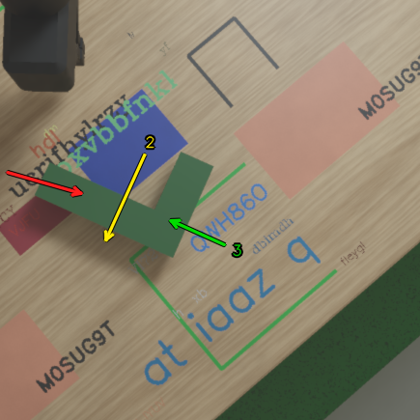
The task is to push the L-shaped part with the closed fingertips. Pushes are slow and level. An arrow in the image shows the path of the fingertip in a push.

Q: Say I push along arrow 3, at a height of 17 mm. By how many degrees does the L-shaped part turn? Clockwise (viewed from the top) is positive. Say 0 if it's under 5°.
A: 0
